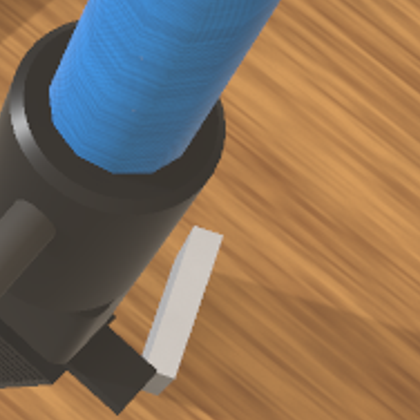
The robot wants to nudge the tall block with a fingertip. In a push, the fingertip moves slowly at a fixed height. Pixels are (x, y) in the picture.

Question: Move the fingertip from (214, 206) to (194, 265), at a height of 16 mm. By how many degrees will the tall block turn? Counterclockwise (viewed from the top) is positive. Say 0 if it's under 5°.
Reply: 0
